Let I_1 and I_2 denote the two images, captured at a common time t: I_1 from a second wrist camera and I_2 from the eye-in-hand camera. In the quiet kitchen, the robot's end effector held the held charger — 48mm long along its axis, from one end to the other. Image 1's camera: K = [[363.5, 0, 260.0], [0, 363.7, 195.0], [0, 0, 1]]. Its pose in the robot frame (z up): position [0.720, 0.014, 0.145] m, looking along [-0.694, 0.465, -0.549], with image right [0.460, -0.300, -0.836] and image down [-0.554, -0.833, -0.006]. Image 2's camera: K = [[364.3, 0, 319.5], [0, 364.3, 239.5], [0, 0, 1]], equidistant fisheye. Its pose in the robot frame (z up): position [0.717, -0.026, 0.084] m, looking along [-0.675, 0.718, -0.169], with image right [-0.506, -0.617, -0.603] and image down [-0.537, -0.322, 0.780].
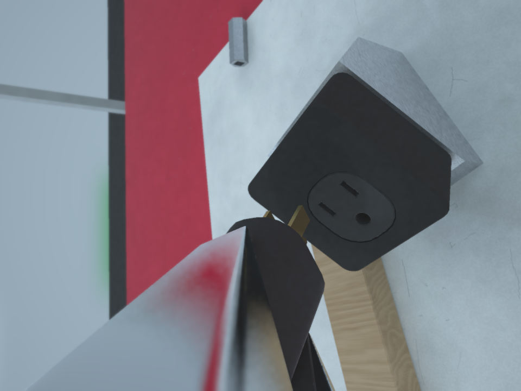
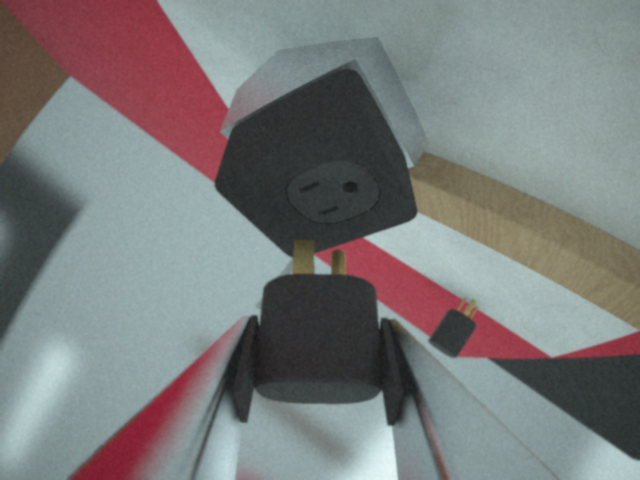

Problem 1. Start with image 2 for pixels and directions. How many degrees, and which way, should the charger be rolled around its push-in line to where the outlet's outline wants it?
31° counterclockwise.
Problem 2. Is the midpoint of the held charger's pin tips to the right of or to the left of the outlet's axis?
Left
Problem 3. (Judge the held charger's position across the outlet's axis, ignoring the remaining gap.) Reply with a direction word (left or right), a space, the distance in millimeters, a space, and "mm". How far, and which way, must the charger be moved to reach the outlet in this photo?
right 4.2 mm
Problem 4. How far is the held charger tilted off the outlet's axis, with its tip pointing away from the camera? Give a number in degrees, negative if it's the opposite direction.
0
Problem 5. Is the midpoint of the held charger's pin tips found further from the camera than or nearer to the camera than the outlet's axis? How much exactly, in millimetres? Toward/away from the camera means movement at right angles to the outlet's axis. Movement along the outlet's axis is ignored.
Further, 15.7 mm
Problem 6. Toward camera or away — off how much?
15.7 mm away from the camera.
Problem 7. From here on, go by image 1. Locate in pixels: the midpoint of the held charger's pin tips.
(294, 226)
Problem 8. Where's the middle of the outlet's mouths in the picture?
(349, 209)
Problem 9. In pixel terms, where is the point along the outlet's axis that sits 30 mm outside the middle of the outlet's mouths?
(325, 271)
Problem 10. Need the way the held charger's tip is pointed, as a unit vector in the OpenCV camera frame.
[0.40, -0.57, 0.72]
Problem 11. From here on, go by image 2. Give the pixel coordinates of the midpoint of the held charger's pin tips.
(320, 252)
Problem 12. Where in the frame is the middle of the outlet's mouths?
(333, 194)
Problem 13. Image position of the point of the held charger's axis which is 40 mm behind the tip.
(318, 368)
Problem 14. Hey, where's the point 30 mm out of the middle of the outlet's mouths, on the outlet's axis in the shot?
(334, 273)
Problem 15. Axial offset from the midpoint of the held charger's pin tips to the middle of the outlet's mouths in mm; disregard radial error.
11.5 mm
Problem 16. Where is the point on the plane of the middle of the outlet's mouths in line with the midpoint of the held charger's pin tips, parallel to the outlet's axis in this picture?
(320, 226)
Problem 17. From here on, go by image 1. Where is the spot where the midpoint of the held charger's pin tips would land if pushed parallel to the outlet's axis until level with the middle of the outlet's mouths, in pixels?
(304, 206)
